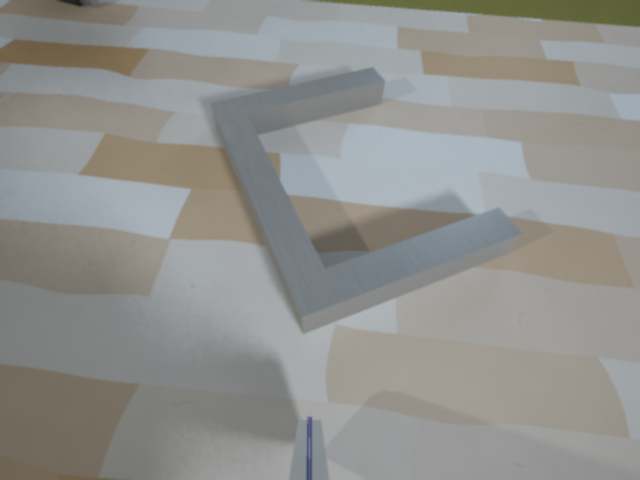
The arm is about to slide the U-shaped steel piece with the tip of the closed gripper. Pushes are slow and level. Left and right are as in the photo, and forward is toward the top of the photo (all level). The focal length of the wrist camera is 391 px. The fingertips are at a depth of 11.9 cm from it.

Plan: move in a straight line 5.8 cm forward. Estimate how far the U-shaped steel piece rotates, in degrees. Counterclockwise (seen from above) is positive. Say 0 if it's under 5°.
0
